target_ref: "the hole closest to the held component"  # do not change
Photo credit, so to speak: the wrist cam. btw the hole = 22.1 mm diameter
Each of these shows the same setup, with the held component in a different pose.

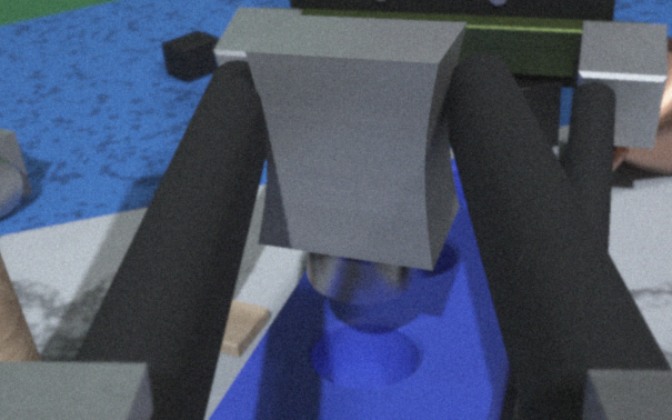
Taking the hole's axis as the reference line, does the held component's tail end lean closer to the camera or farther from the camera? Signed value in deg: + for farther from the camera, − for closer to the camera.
0.0
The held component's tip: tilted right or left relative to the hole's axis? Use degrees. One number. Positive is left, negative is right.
2.0
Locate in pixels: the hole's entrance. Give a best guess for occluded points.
(364, 351)
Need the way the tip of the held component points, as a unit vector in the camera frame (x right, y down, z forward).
[0.06, 0.91, 0.40]

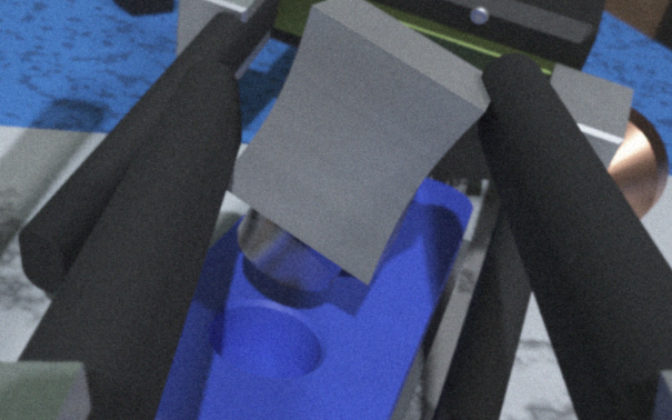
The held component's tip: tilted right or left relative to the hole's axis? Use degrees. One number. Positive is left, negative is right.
15.1
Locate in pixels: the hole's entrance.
(266, 336)
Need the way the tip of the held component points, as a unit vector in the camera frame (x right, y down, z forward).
[-0.45, 0.80, 0.41]

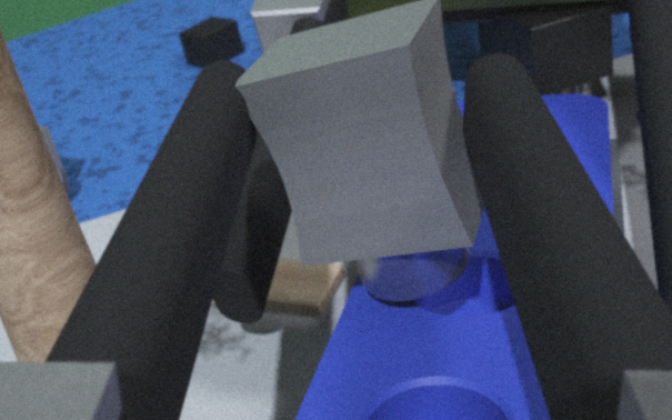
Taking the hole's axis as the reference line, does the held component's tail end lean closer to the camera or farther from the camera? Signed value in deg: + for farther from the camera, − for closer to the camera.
-0.1
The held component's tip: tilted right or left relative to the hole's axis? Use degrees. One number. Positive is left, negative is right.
-9.8
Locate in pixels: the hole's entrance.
(468, 281)
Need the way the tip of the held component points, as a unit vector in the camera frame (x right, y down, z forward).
[0.35, 0.87, 0.34]

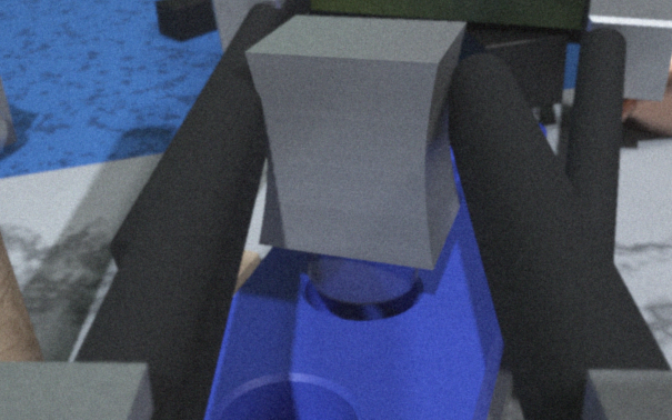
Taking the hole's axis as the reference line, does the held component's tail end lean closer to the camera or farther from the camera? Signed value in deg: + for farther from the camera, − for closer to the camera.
0.0
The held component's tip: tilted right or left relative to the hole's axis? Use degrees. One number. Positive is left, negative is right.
-0.2
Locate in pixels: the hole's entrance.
(361, 285)
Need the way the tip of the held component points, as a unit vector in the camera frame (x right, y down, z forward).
[0.06, 0.91, 0.40]

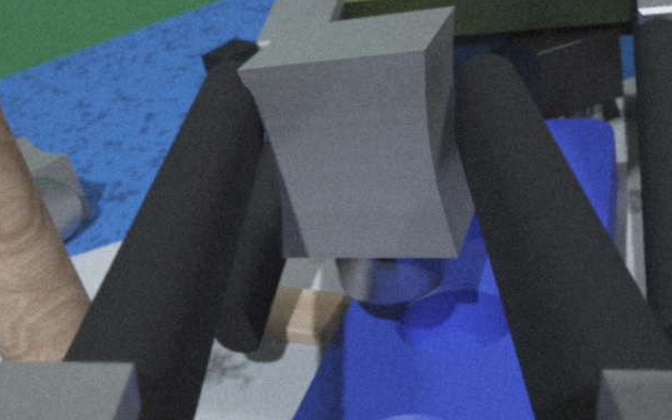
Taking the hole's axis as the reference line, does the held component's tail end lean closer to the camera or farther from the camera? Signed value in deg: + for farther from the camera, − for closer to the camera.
0.0
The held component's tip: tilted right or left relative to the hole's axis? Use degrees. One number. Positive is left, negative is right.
0.0
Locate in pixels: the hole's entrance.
(454, 316)
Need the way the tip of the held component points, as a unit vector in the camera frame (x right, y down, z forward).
[0.22, 0.90, 0.36]
